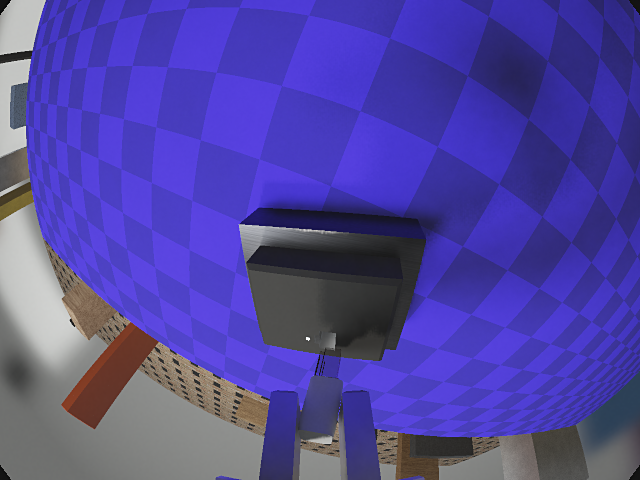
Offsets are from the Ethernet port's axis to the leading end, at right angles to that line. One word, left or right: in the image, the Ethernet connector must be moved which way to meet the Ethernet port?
left
